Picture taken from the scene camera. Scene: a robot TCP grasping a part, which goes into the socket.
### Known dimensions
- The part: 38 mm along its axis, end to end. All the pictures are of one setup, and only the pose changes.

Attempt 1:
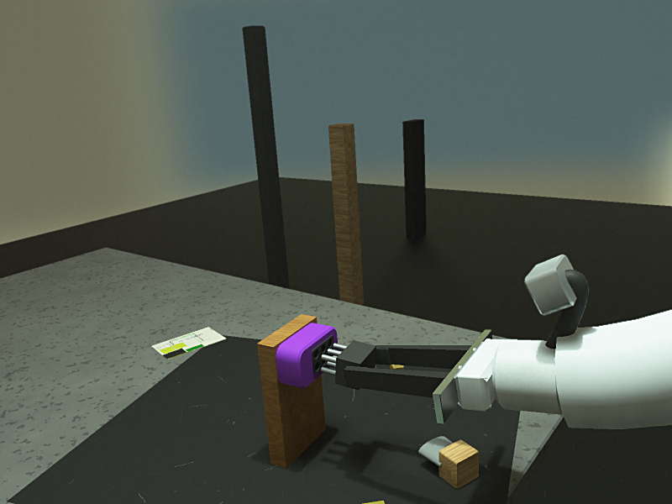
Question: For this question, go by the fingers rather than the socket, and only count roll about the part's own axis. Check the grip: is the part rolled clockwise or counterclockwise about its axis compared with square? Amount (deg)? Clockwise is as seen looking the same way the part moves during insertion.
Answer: 0°
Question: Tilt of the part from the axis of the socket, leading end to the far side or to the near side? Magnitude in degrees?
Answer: near side, 8°
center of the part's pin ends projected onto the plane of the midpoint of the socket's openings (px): [322, 356]

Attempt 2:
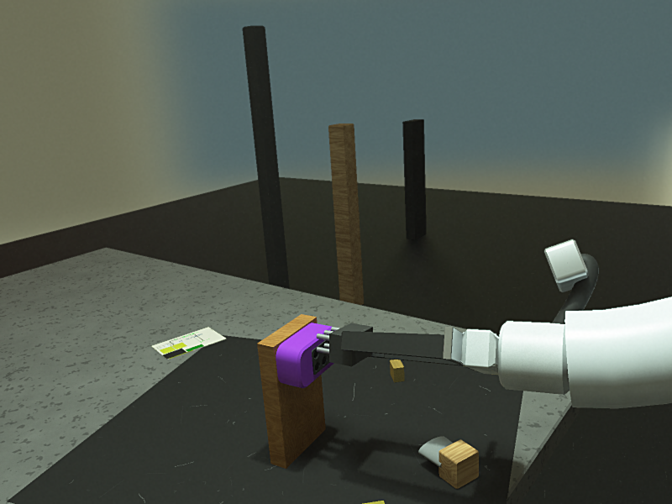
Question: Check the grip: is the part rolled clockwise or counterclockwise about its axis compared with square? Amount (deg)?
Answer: counterclockwise, 23°
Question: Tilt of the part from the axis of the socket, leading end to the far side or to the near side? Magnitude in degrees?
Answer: far side, 1°
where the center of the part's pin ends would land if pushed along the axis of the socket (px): [322, 338]

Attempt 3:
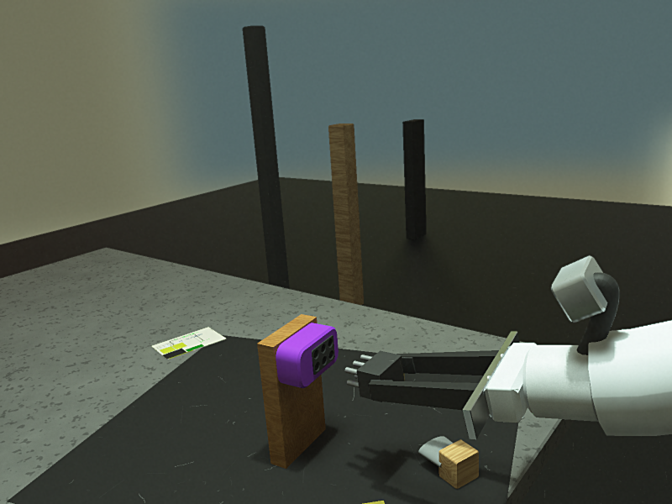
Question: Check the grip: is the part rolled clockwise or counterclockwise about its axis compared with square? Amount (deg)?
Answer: 0°
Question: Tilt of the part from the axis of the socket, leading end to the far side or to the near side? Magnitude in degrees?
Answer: far side, 6°
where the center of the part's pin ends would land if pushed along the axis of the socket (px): [326, 363]

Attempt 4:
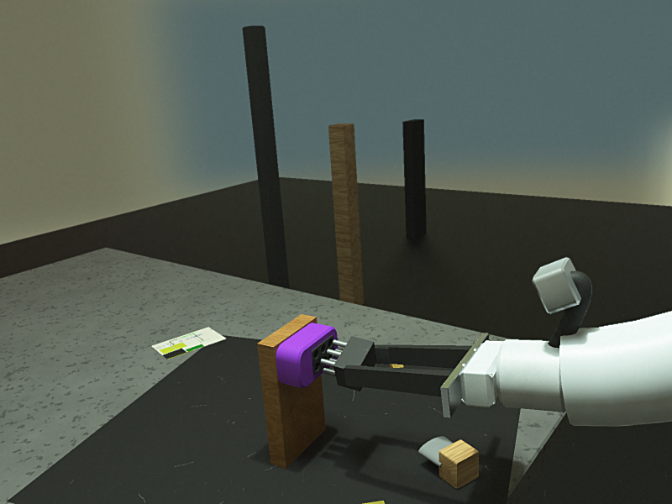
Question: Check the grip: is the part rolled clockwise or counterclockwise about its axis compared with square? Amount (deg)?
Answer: counterclockwise, 25°
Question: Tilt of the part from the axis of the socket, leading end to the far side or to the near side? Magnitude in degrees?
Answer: near side, 5°
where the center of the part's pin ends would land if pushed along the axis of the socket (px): [325, 355]

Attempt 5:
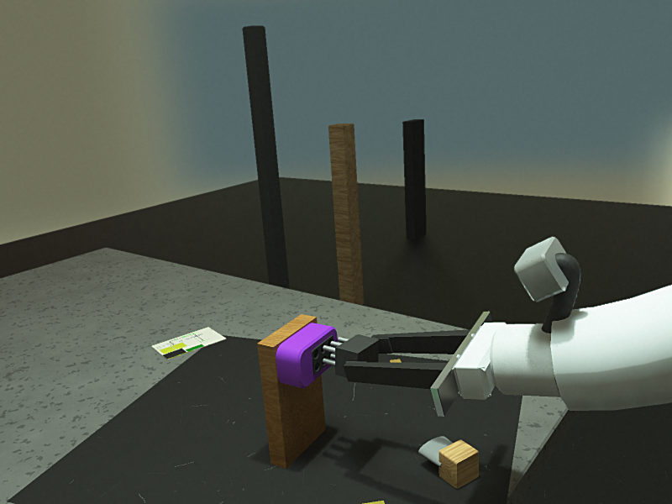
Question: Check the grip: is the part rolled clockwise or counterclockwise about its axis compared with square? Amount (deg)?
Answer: clockwise, 10°
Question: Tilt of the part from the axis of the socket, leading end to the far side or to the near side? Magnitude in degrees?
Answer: far side, 1°
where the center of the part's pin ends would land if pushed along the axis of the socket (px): [326, 348]

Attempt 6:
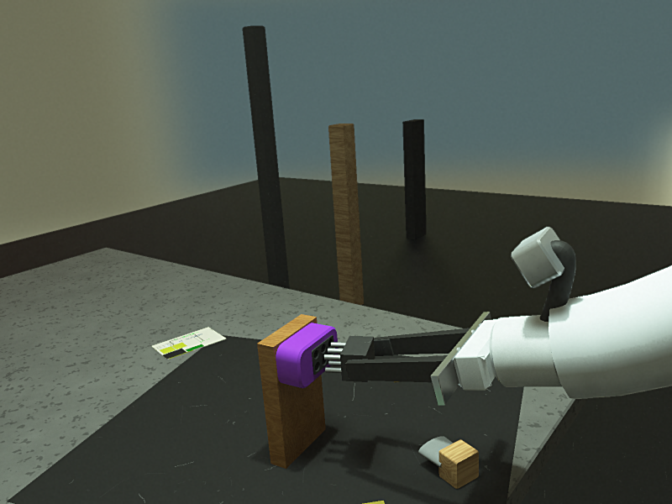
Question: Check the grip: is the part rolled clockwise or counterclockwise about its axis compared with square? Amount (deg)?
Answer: 0°
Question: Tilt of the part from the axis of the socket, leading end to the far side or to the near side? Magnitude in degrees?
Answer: near side, 14°
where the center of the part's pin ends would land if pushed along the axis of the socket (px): [322, 355]

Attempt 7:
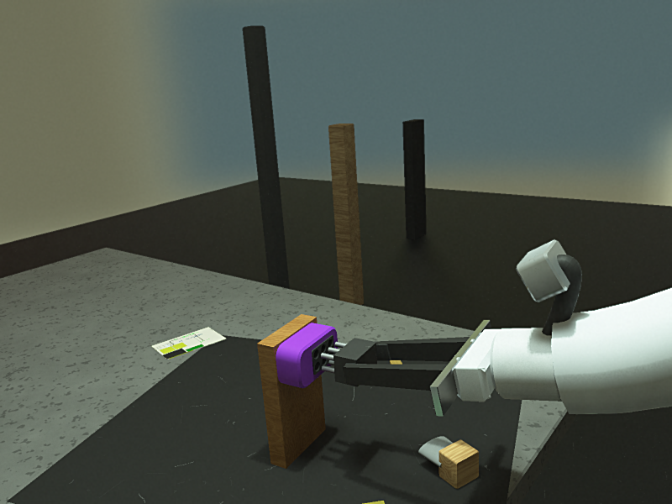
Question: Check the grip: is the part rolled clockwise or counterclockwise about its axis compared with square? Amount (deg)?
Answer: 0°
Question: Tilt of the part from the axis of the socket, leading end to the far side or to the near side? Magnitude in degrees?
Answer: 0°
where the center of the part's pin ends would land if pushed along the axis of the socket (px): [324, 354]

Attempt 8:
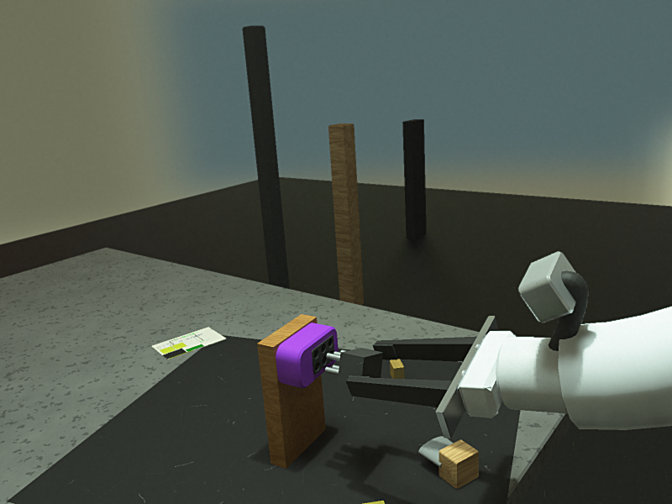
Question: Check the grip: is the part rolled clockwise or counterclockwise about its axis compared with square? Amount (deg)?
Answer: clockwise, 29°
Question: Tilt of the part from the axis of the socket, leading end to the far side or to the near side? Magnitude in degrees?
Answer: 0°
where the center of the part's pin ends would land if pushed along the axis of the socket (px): [321, 358]
